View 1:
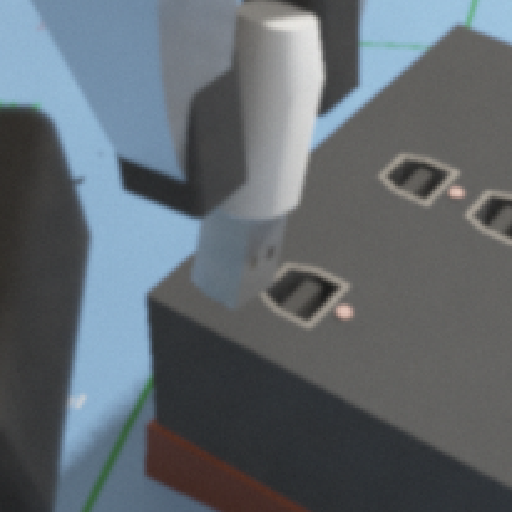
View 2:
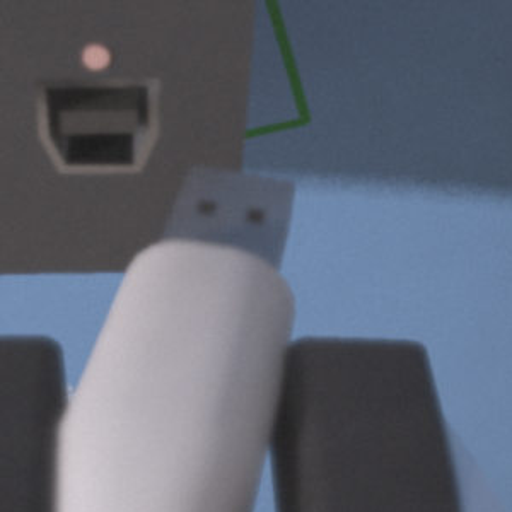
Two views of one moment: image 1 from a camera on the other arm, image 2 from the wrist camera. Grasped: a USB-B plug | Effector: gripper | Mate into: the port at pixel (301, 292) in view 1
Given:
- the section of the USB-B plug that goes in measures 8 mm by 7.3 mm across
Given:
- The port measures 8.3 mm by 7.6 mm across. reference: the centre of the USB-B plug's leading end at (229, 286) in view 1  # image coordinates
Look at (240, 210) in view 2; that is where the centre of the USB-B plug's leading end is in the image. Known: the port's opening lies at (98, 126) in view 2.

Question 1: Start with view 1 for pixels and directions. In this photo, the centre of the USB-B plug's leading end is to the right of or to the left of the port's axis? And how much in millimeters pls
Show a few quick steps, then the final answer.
Leading end at (229, 286), port at (301, 292)
Gap along the axis ≈ 7.8 mm
Pushed straight in, it lands at (229, 332)
Its miss has a component of 70.1 px to the left
Scale that way ≈ 7.88 px/mm
Offset = 70.1 / 7.88 = 8.9 mm
Final answer: 8.9 mm left

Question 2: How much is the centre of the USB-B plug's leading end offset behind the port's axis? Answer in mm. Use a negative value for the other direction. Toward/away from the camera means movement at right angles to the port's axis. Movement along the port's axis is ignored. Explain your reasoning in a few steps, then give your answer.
View 1: leading end at (229, 286), port at (301, 292)
View 2: leading end at (240, 210), port at (98, 126)
Let g be the gap along the axis, d the offset away from view 1's camera, and s the offset to the right in view 1
s ≈ -8.9 mm
In view 1 it looks 0.2 mm out along the axis: 0.72 g + 0.69 d + 0.03 s = 0.2
In view 2 it looks 11.5 mm across the axis (right is positive): -0.78 d - 0.63 s = 11.5
Solving: g = 7.9 mm, d = -7.6 mm
Final answer: -7.6

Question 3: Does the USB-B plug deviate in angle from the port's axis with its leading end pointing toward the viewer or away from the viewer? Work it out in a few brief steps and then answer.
If it were straight, the USB-B plug would be seen about 46° from end-on
It's seen about 59° from end-on
Its back end leans 59 - 46 = 13° away from the viewer, so its leading end points toward the viewer
Final answer: Toward

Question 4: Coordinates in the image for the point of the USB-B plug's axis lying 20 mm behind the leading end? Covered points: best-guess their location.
(255, 133)

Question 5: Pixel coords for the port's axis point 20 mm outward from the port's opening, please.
(308, 168)

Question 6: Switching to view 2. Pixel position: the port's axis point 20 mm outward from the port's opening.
(88, 274)

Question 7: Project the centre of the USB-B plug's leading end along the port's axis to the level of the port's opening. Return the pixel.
(232, 159)
